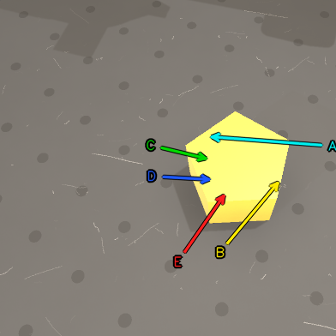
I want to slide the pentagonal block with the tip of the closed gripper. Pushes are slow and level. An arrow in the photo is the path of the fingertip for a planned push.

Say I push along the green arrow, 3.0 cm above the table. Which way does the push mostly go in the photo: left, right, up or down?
right

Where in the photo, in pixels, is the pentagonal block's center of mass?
[237, 172]

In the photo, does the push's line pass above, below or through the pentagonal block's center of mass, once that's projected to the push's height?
Through it

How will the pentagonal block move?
It slides along with almost no turn.
